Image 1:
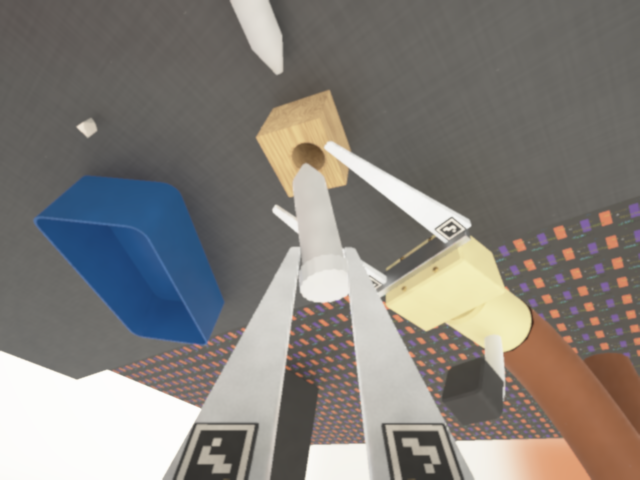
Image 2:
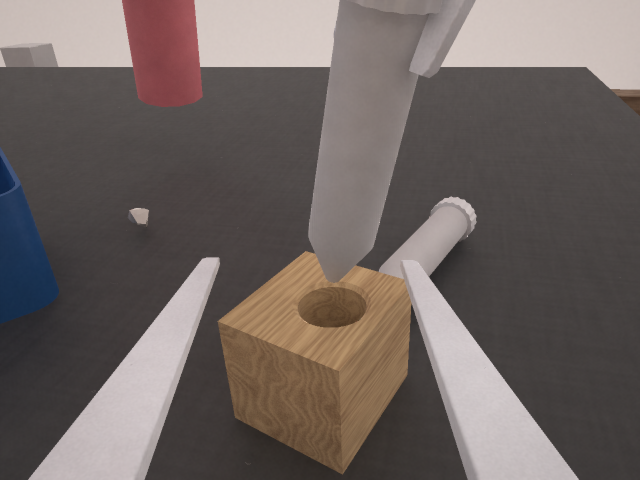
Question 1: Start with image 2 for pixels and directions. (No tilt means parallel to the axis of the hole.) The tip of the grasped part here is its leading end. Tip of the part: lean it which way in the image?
Right
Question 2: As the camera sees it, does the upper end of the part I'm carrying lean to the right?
Yes
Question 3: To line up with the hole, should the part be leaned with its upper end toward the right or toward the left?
Its upper end should be leaned toward the left.
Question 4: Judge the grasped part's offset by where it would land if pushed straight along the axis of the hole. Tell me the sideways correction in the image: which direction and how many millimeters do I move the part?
Left, 0.9 mm
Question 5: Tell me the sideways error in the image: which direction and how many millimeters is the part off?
Right, 0.9 mm
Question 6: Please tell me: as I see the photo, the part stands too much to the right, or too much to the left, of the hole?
Too much to the right
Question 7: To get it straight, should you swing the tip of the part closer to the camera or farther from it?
closer
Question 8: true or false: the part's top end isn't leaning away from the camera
true
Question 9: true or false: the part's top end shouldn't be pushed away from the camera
false
